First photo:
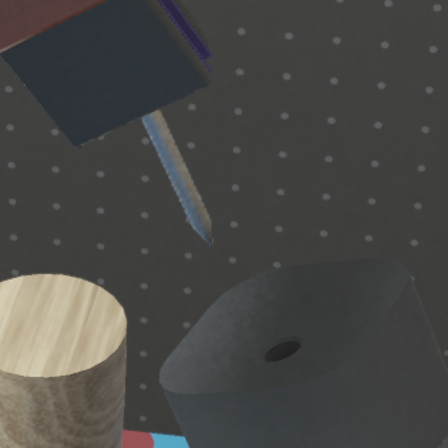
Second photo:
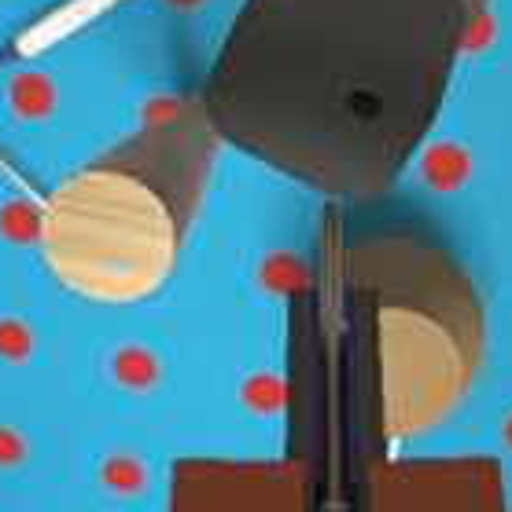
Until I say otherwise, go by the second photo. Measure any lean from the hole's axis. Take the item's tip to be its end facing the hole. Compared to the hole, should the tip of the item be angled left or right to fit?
Right.

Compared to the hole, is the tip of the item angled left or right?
Left.

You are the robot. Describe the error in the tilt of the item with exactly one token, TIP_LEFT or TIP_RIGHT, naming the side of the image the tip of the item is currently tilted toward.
TIP_LEFT

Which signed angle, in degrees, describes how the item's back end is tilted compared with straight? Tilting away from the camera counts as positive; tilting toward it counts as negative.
-7°

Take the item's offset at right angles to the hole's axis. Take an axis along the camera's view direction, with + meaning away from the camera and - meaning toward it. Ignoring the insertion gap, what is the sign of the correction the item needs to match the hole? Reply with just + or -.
-

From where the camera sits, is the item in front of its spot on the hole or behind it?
behind
